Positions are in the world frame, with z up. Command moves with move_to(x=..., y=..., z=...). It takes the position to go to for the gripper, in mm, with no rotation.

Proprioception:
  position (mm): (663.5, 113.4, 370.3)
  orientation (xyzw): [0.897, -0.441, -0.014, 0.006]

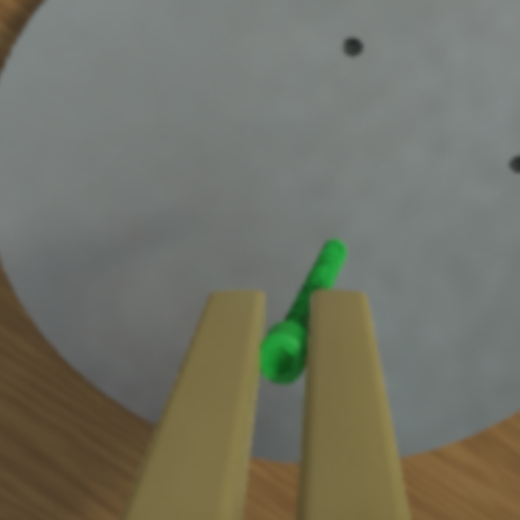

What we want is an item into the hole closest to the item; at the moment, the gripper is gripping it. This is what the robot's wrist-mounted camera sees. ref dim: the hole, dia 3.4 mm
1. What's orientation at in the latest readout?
[0.897, -0.441, -0.014, 0.006]
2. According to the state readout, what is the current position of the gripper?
(663.5, 113.4, 370.3)
